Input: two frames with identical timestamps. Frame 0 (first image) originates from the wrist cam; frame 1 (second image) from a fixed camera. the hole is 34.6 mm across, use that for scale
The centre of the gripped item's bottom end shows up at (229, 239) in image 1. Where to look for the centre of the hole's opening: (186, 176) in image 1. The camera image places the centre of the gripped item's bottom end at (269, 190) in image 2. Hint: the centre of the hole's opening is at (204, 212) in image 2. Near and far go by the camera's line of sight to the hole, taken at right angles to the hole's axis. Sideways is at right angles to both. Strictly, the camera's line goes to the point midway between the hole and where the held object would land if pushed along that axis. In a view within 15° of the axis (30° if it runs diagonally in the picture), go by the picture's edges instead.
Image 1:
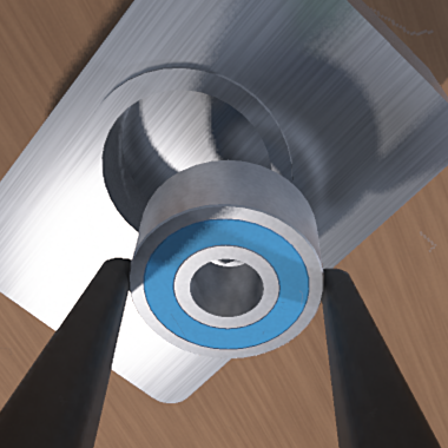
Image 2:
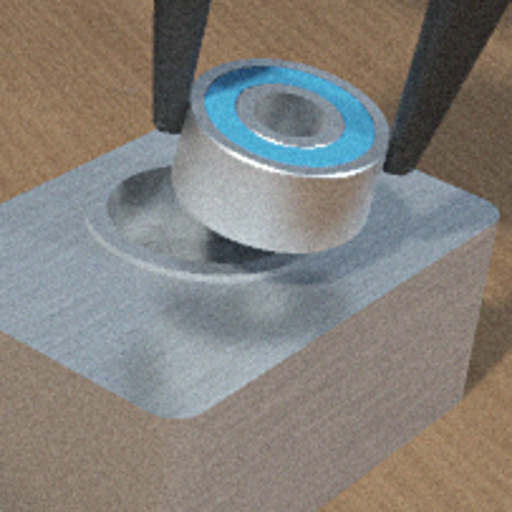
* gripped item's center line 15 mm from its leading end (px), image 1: (226, 287)
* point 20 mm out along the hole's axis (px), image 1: (165, 217)
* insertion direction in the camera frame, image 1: [0.07, -0.48, 0.88]
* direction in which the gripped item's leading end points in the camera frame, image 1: [-0.02, -0.58, 0.81]
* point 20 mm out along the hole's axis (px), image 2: (216, 109)
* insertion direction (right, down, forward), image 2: [-0.07, 0.85, 0.52]
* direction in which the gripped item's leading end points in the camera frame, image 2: [-0.16, 0.77, 0.62]
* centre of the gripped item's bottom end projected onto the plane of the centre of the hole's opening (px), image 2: (263, 240)
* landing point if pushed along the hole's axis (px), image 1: (235, 217)
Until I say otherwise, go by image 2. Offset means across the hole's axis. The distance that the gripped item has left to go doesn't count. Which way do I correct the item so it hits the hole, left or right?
left
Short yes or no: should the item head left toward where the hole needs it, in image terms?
Yes
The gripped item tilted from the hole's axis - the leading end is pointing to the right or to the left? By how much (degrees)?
left, 5.9°
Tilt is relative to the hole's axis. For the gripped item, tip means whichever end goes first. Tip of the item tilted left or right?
Left
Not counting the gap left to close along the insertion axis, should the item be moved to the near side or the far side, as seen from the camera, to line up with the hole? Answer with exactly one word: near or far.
far
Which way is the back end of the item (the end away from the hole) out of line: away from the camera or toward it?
Toward it
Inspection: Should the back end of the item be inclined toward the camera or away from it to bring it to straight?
The back end should be inclined 6.4° away from the camera.
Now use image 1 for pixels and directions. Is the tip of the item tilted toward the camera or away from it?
toward
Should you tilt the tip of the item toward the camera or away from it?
away
